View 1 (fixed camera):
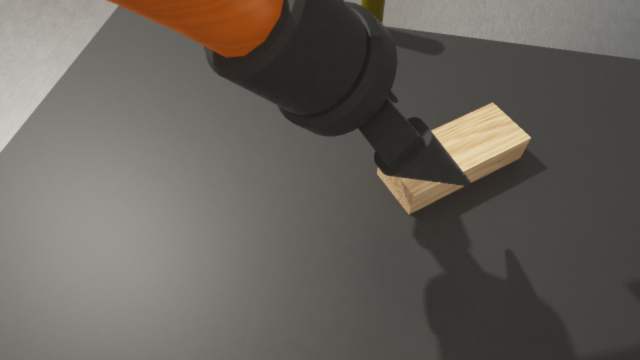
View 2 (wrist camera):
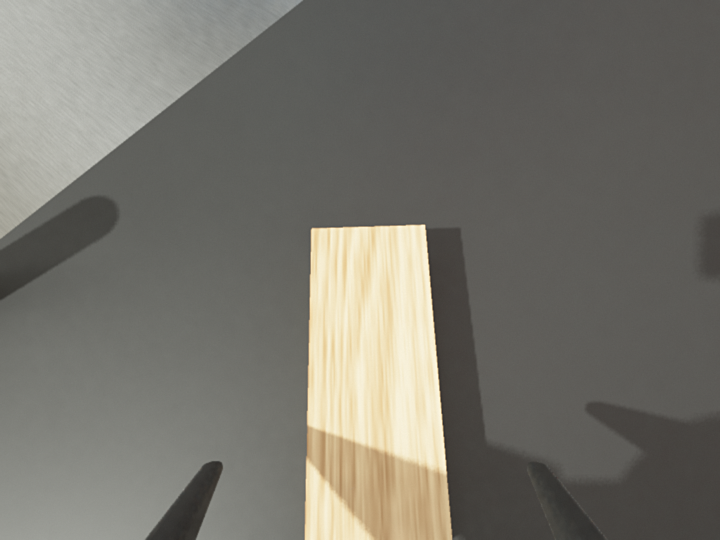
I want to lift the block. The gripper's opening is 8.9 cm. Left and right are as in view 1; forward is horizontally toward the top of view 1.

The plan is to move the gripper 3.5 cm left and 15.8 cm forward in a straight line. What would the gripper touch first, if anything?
Nothing
